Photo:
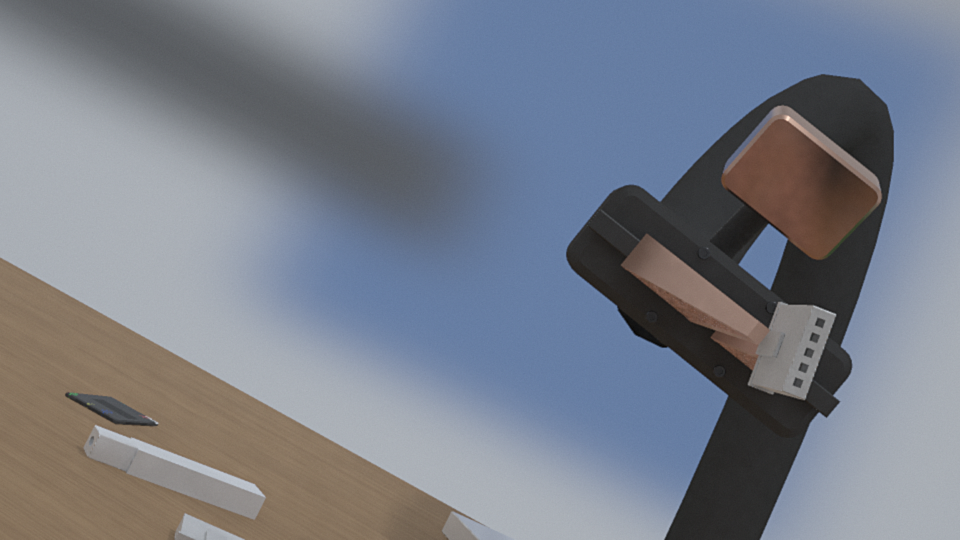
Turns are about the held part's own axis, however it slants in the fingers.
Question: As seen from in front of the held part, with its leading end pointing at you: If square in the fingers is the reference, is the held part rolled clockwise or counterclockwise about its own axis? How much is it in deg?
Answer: 17.9° counterclockwise
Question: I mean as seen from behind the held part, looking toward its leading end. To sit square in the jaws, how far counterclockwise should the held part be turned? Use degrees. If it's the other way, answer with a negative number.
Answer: +17.9
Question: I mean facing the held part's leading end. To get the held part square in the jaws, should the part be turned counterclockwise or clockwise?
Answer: Clockwise
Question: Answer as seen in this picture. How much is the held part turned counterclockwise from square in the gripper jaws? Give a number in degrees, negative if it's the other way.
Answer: +17.9
